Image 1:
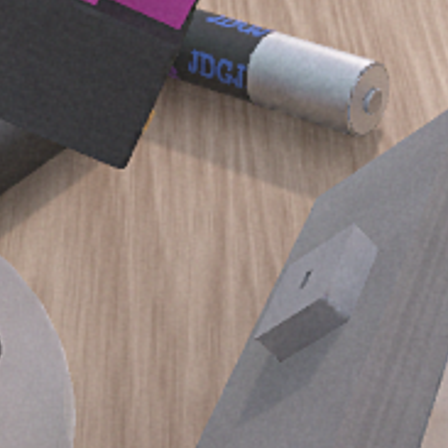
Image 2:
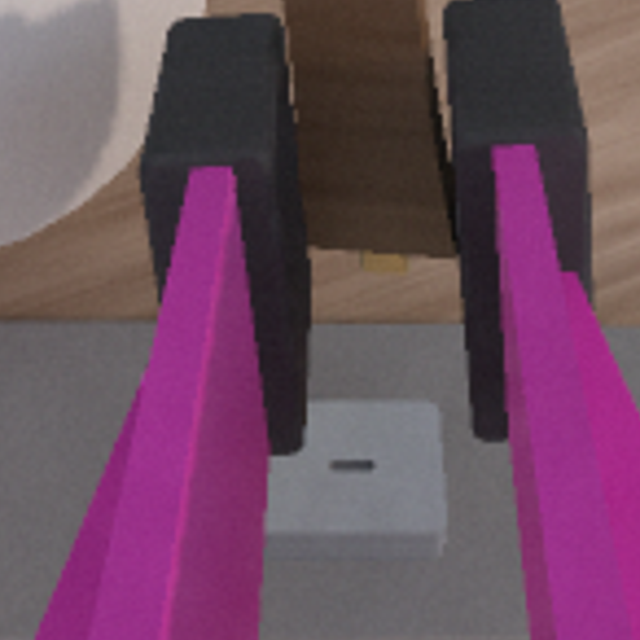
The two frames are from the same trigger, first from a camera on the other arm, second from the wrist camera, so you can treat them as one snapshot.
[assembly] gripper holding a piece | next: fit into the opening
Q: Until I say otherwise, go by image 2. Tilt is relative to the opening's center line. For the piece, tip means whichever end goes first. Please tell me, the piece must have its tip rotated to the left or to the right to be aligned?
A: To the left.
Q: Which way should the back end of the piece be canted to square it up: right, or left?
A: It should be canted right.
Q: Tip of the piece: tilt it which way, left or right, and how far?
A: 8° to the left
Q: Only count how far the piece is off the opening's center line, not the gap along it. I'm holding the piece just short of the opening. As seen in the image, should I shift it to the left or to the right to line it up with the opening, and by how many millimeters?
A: To the left, 1 mm
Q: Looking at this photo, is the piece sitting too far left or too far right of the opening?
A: It's sitting too far right.
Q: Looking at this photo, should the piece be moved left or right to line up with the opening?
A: It should be moved left.
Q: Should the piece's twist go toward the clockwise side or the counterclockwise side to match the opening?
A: counterclockwise
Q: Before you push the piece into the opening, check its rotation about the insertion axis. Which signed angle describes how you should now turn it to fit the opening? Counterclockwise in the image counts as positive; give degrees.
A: +11°
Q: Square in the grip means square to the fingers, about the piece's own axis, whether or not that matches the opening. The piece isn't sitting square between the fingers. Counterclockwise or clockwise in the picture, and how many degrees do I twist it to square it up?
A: Counterclockwise, 10°
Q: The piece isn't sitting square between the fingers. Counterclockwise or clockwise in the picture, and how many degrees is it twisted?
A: Clockwise, 10°
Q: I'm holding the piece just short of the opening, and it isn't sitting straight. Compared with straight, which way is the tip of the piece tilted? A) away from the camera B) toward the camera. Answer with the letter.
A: A
